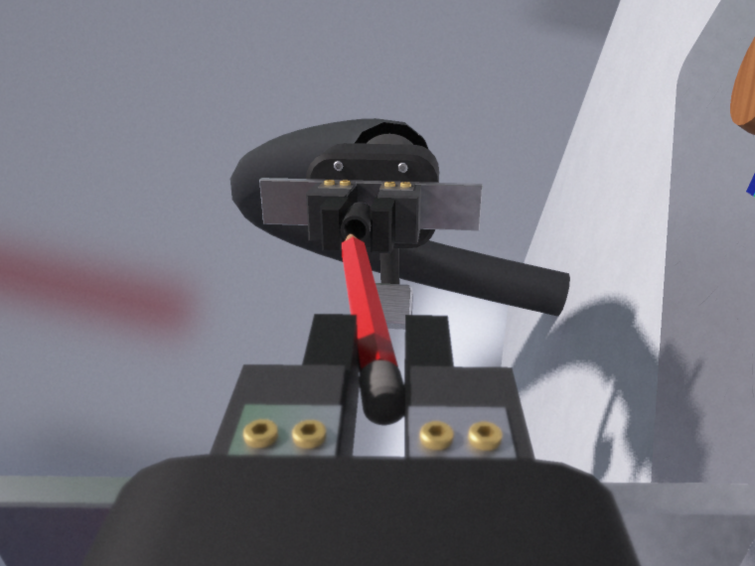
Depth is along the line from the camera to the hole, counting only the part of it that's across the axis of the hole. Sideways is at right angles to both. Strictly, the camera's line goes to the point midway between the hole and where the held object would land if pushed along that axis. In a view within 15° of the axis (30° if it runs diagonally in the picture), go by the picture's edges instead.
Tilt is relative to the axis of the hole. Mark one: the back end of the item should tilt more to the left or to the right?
left
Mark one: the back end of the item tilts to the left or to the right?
right
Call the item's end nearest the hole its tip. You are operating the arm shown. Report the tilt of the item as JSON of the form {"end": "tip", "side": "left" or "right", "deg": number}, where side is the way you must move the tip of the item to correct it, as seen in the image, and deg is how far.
{"end": "tip", "side": "right", "deg": 8}
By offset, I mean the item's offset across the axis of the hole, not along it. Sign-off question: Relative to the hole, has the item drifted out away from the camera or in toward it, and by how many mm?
In toward the camera, 5.3 mm
